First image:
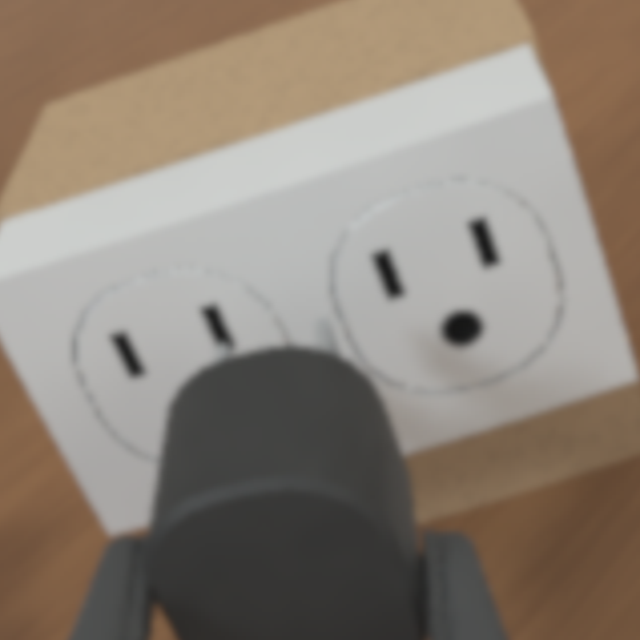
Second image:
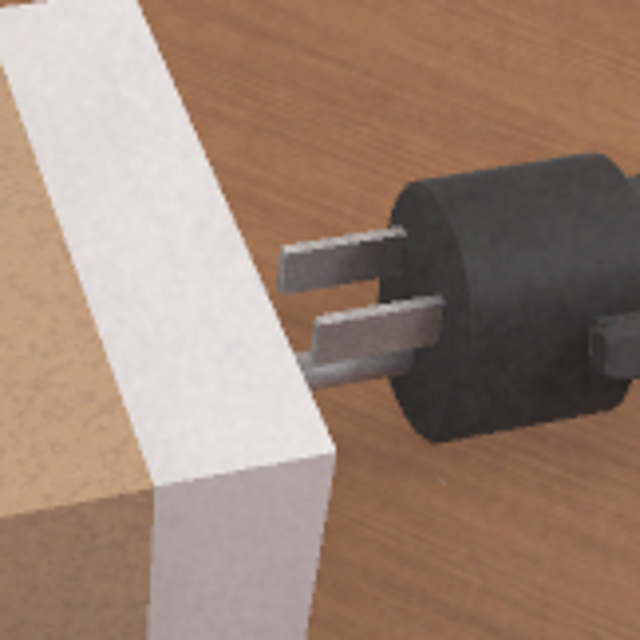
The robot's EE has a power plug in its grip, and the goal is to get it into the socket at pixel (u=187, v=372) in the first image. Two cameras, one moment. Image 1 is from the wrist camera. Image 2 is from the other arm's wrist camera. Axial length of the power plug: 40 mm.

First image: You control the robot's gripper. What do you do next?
Roll the power plug 3° anticlockwise, as seen from its rear end. Shift the power plug 13.3 mm to the left and 5.9 mm further from the camera. Then slide it straight in.
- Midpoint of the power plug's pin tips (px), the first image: (292,384)
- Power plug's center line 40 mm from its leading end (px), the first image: (288,606)
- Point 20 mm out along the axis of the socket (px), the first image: (174,464)
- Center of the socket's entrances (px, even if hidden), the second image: (254,438)
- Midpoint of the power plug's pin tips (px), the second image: (292,338)
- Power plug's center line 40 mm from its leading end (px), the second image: (600,284)
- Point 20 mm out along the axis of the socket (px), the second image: (419,407)
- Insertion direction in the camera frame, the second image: [-0.96, 0.20, -0.18]
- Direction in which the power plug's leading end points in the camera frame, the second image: [-0.96, 0.20, -0.18]
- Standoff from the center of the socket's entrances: 9.3 mm
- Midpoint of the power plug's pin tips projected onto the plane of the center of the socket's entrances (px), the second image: (217,352)
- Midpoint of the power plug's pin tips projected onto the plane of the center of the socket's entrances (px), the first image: (293,344)
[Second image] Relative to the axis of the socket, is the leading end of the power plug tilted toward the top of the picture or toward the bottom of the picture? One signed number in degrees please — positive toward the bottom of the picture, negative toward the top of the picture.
0
